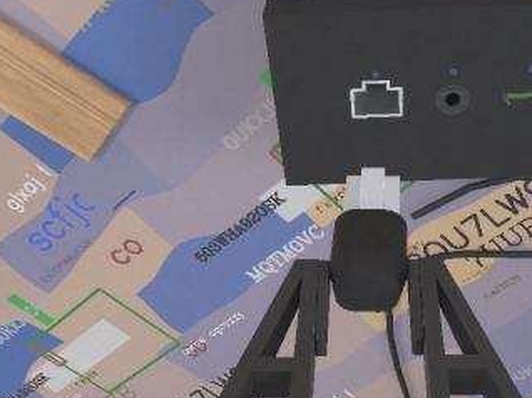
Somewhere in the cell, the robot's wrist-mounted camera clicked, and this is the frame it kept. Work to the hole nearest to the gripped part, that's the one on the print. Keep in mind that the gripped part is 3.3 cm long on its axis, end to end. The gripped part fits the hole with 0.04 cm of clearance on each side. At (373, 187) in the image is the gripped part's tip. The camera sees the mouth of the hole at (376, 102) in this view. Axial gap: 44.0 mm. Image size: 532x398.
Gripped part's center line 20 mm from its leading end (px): (369, 247)
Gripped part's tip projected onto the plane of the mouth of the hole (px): (371, 92)
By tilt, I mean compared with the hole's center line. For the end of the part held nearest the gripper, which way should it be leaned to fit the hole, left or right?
right
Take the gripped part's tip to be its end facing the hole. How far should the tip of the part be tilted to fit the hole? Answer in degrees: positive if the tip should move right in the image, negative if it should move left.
-3°
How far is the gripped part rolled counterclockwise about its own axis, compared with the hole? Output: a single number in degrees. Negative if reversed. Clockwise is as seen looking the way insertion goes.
-2
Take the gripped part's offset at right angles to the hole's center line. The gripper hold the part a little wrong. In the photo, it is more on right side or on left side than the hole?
Left side
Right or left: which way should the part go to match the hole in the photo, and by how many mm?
Right, 1.3 mm
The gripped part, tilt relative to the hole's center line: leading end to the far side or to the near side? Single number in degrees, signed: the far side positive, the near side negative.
-1
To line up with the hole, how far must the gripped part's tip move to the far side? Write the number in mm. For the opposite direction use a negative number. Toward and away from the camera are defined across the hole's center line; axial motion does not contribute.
3.2
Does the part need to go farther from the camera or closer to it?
Farther from the camera, by 3.2 mm.
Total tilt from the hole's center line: 3 degrees
